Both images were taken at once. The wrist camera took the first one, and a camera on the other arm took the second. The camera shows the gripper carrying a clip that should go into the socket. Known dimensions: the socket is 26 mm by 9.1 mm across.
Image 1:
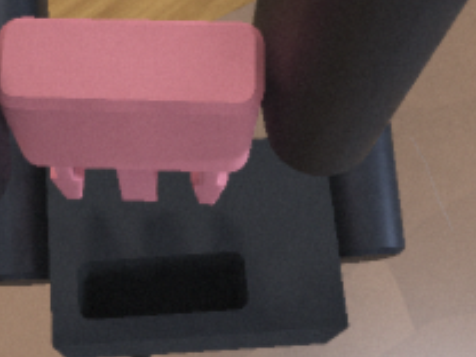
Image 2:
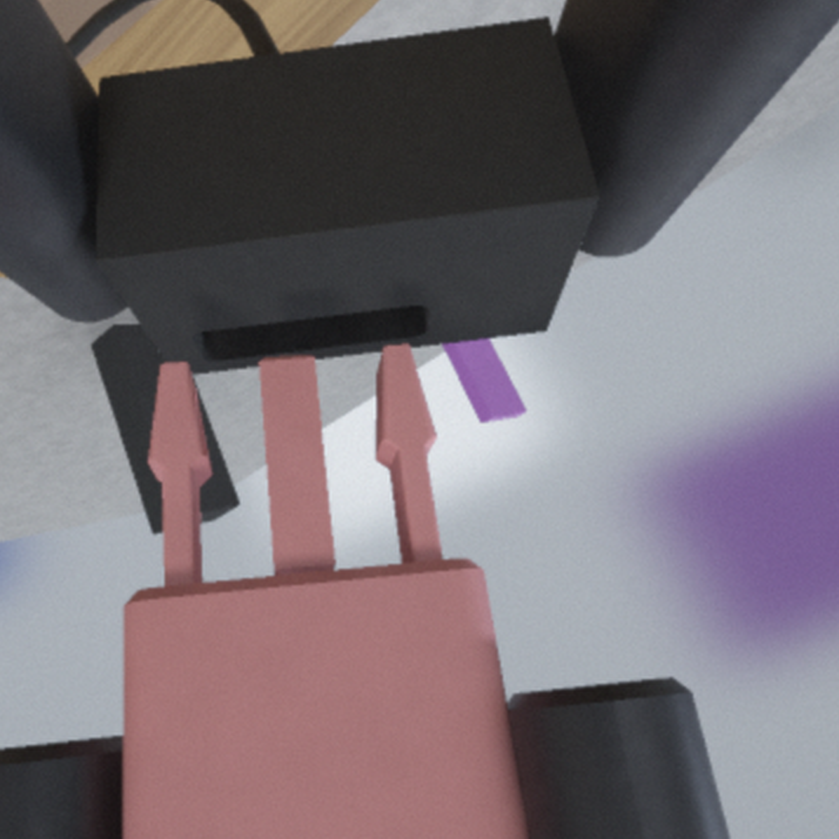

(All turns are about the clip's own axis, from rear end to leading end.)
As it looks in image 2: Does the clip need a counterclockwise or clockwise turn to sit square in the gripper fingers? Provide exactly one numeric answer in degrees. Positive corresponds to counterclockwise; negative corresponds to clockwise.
10
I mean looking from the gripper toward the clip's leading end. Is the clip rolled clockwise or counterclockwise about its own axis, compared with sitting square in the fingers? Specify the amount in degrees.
clockwise, 10°
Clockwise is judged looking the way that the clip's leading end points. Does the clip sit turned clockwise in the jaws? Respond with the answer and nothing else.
yes
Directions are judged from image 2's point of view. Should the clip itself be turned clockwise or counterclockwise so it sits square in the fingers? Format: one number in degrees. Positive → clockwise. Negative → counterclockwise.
-10
